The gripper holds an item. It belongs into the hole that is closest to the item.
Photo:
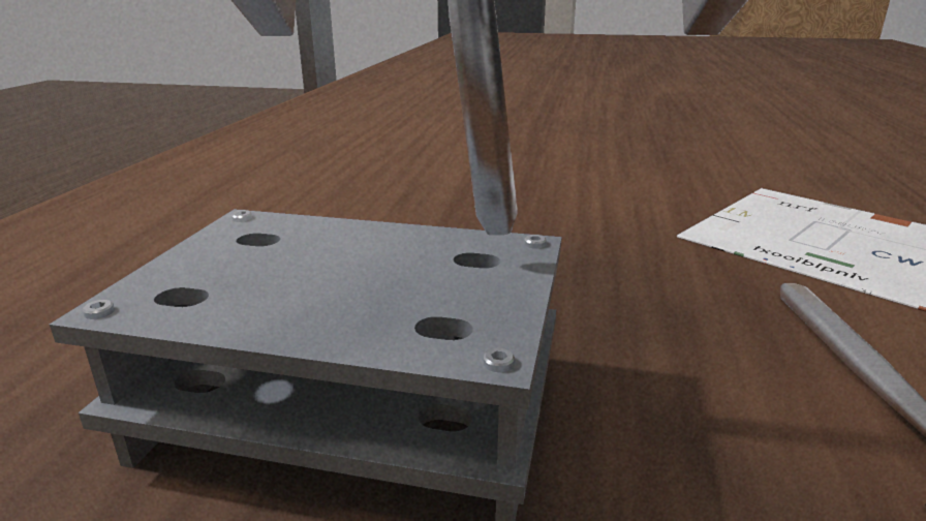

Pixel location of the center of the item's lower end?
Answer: (499, 232)

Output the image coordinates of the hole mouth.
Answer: (476, 260)

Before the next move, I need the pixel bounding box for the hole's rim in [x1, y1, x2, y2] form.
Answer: [453, 252, 500, 268]

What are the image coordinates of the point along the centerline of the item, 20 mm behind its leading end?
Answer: (487, 135)

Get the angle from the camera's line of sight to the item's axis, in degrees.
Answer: 69

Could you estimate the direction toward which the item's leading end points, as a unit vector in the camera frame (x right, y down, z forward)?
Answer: [0.14, 0.91, 0.39]

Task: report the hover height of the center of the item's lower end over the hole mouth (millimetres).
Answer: 7

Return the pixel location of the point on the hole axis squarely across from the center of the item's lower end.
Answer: (477, 228)

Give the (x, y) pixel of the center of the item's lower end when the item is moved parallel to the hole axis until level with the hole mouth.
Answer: (498, 265)

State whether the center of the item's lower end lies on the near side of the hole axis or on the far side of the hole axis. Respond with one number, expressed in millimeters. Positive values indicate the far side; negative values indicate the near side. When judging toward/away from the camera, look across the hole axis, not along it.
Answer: -2

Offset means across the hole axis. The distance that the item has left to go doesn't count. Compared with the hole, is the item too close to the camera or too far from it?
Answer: Too close

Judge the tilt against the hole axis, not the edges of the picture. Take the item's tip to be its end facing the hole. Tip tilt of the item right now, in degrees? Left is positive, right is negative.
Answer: -8°

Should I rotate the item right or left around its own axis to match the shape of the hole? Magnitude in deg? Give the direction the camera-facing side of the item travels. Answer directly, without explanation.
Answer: 3° right
